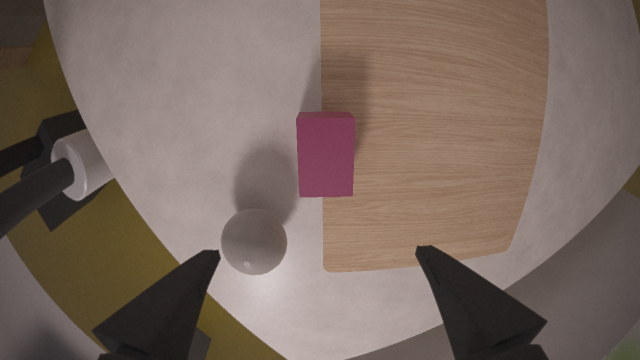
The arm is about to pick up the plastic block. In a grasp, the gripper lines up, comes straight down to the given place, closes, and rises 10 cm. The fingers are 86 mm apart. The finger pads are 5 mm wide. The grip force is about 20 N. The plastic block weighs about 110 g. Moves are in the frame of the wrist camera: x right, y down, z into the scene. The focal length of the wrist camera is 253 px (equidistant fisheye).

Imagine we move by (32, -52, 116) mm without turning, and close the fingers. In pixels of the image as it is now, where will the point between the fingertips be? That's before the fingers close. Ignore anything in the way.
(355, 156)

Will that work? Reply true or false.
false

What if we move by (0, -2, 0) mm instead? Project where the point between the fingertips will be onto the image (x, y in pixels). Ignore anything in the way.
(317, 251)

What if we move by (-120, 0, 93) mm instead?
(180, 216)
